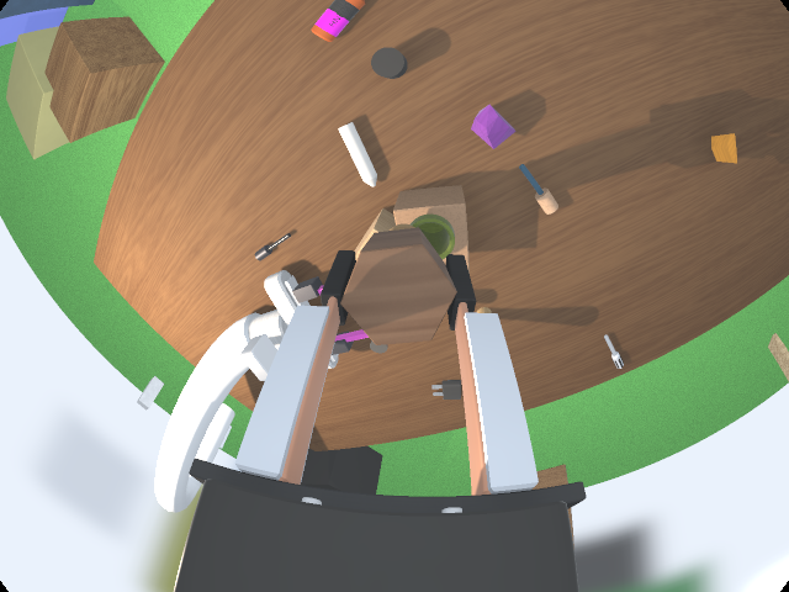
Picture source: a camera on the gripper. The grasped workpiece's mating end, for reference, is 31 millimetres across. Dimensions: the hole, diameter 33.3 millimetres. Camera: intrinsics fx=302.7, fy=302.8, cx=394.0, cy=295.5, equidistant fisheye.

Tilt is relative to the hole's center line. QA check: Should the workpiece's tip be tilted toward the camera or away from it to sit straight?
The tip should be tilted 18° toward the camera.
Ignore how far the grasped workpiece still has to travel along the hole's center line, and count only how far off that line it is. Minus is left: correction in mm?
22.2 mm
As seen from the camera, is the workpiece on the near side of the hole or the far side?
near
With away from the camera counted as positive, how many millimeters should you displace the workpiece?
1.9 mm
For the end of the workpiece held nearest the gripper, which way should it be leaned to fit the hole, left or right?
left
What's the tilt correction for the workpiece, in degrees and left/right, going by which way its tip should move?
3° right
